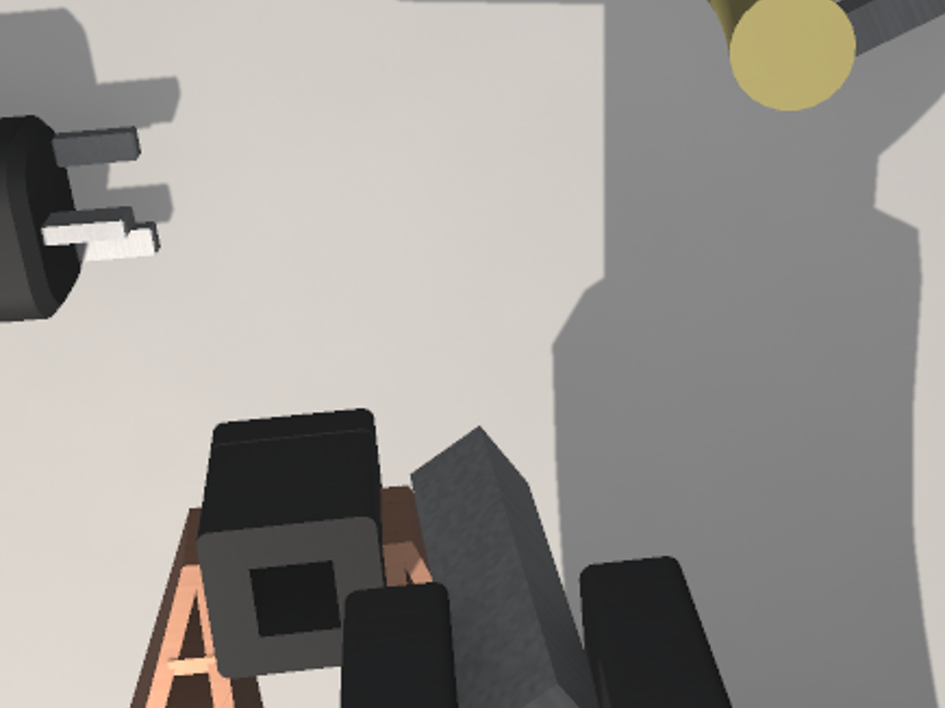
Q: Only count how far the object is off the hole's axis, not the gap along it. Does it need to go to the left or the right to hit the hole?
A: left

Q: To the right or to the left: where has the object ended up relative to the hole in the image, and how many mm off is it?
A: To the right, 20 mm

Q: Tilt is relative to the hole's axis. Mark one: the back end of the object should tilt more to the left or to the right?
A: left

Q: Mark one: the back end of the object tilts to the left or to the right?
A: right

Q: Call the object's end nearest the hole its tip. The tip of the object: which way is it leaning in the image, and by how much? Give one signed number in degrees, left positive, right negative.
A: 4°

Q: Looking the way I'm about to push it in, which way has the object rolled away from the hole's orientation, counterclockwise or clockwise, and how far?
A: Counterclockwise, 31°.

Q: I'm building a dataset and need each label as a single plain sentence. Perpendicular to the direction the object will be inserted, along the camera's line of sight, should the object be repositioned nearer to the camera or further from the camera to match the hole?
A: It should be repositioned further from the camera.

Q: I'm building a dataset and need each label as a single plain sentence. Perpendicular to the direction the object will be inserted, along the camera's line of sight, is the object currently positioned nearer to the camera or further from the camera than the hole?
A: It is positioned nearer to the camera.

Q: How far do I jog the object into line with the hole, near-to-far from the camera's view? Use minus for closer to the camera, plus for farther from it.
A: +20 mm

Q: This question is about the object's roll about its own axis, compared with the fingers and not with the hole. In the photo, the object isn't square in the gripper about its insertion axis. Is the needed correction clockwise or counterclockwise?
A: Clockwise

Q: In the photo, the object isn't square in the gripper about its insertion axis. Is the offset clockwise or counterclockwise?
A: Counterclockwise
